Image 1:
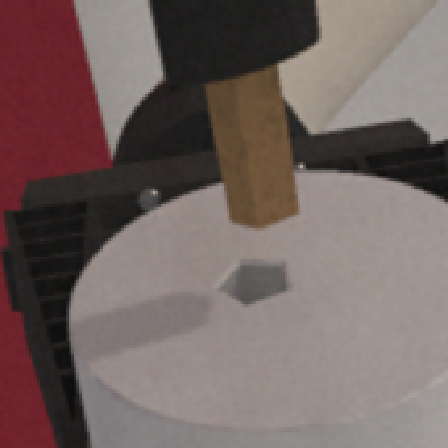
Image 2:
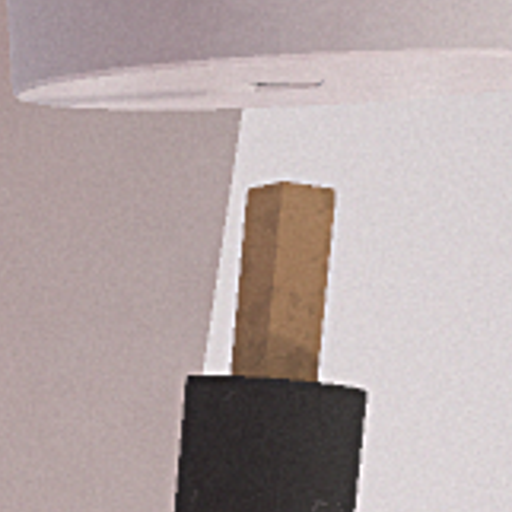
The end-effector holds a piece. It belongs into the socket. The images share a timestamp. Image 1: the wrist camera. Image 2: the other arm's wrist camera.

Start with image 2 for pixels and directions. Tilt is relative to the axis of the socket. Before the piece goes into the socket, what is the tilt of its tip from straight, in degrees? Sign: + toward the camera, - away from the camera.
-11.4°
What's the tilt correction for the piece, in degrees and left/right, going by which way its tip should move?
5.7° left
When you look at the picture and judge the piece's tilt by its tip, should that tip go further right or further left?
The tip should go further left.
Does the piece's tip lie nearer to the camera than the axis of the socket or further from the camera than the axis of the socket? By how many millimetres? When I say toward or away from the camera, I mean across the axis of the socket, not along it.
Further, 0.5 mm
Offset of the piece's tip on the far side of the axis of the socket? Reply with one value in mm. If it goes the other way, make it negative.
+0.5
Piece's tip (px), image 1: [267, 214]
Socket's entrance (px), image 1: [254, 279]
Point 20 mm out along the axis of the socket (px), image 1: [247, 130]
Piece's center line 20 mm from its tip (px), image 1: [238, 39]
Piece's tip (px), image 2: [295, 191]
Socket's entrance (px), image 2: [274, 86]
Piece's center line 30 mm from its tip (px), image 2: [264, 507]
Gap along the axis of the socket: 9.3 mm
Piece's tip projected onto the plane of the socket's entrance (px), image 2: [295, 86]
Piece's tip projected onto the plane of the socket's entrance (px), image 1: [270, 279]
